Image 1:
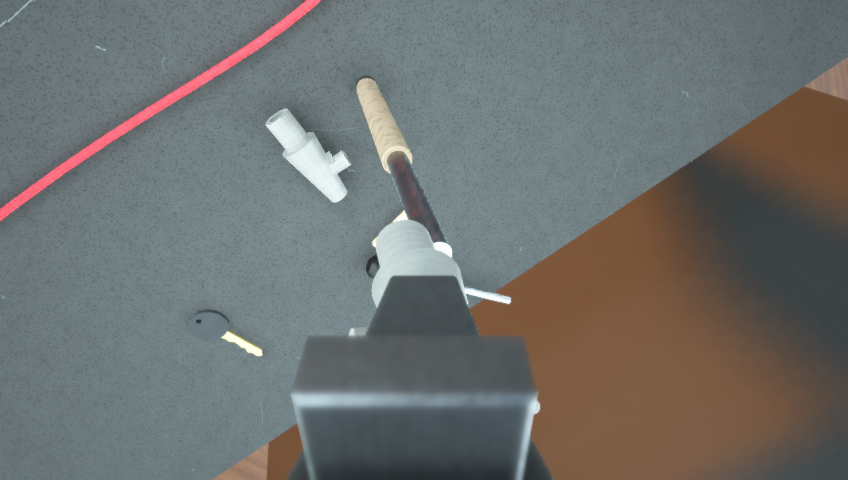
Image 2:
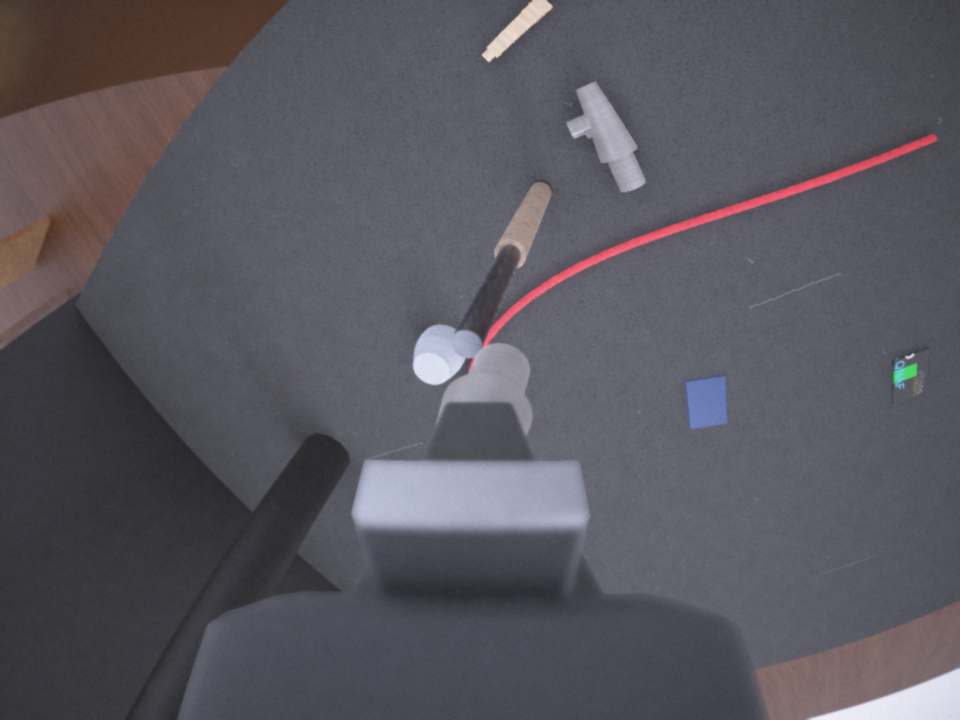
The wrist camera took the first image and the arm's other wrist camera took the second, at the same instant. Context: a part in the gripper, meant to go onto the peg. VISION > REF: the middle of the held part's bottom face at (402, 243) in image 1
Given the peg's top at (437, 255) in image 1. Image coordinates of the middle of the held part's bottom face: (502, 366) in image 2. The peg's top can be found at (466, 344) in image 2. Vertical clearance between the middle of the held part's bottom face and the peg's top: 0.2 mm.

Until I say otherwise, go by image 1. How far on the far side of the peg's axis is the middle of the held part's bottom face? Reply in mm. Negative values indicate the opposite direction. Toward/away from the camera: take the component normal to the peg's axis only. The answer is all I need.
-8.4

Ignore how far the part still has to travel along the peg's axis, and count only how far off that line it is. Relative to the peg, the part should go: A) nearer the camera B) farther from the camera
B

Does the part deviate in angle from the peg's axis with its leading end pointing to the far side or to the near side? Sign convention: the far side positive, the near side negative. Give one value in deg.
0

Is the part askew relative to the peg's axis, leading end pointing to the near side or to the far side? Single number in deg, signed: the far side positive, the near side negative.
0

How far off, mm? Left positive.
8.0 mm
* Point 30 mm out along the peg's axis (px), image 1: (466, 324)
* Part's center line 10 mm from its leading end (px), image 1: (409, 263)
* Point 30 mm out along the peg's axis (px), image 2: (433, 412)
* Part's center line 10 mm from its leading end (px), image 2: (494, 387)
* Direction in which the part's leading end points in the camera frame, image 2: [0.22, -0.54, 0.81]
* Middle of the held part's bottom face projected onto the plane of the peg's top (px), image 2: (502, 366)
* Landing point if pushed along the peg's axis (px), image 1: (402, 242)

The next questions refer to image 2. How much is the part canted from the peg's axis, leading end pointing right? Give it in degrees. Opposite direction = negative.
0
